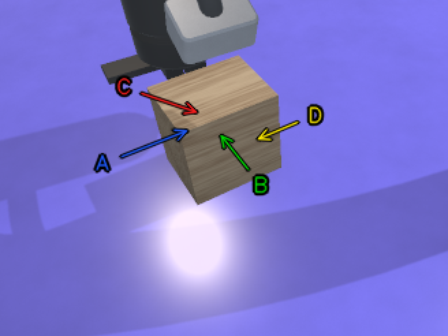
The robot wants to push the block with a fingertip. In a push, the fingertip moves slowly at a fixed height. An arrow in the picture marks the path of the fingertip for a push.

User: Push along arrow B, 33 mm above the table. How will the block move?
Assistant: It slides along with almost no turn.
